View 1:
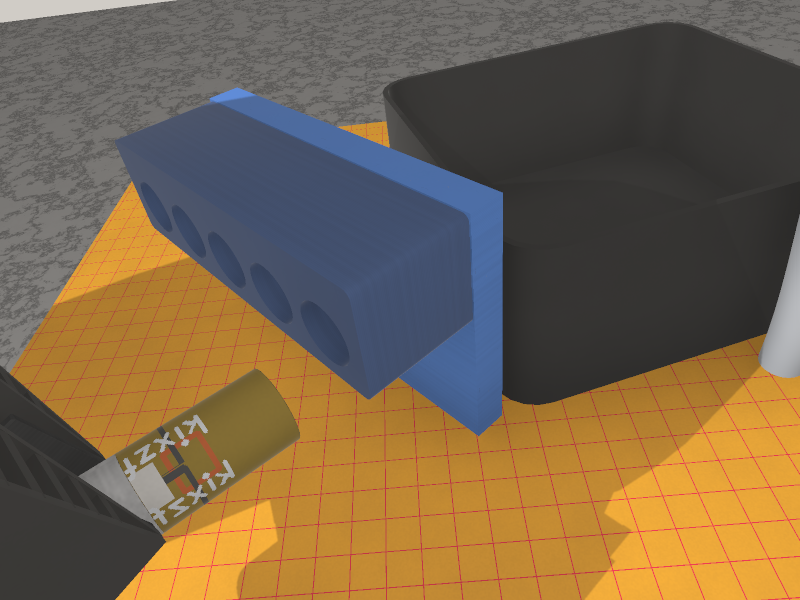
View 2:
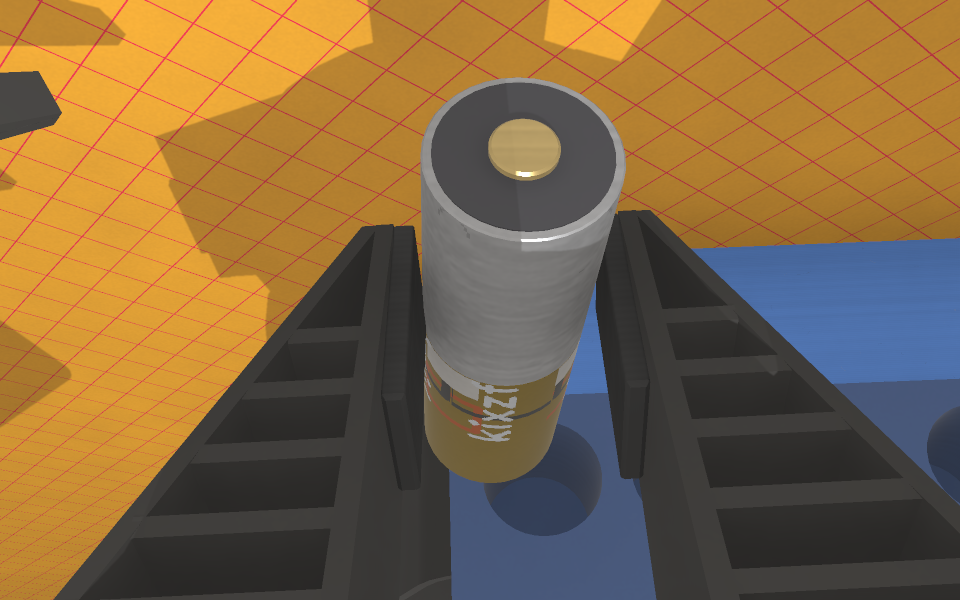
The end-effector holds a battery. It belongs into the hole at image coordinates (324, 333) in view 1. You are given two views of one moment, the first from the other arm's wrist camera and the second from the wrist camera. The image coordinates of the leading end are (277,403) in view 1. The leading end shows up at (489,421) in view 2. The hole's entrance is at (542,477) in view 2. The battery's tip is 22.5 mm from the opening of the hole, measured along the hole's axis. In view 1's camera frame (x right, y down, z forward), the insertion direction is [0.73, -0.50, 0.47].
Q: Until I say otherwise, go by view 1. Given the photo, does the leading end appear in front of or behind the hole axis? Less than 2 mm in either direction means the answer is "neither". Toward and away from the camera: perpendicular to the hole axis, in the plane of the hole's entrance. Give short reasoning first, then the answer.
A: View 1: leading end at (277,403), hole at (324,333)
View 2: leading end at (489,421), hole at (542,477)
Let g be the gap along the axis, d the offset away from view 1's camera, and s the offset downward in view 1
s ≈ 8.0 mm
In view 1 it looks 19.4 mm out along the axis: 0.94 g + 0.34 d - 0.01 s = 19.4
In view 2 it looks 7.8 mm out along the axis: 0.33 g + 0.78 d + 0.53 s = 7.8
Solving: g = 22.5 mm, d = -5.0 mm
Final answer: In front
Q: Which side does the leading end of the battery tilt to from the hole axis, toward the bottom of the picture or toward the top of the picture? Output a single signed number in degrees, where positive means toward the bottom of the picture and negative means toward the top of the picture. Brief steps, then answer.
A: Leading end at (277,403)
30 mm back along its center line: (166,475)
If it were straight, that would be at (169,480)
The difference has a component of 5.2 px toward the top of the picture
At about 4.36 px/mm, that's 5.2 / 4.36 = 1.2 mm
Its back end leans asin(1.2 / 30) = 2° that way, so its leading end points toward the bottom of the picture
Final answer: 2
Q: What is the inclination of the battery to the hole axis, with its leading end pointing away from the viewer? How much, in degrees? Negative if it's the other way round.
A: -3
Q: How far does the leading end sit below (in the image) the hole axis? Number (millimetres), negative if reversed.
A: 8.0
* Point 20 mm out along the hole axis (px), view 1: (264,374)
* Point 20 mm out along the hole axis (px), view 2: (546,436)
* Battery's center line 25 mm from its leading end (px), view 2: (498,352)
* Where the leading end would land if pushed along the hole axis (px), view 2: (490,469)
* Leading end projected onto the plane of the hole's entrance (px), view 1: (346,354)
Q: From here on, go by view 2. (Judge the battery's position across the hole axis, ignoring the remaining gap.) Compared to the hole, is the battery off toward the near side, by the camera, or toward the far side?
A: Toward the far side, 1.1 mm.
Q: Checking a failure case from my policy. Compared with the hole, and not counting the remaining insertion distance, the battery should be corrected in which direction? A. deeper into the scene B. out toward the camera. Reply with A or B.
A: B
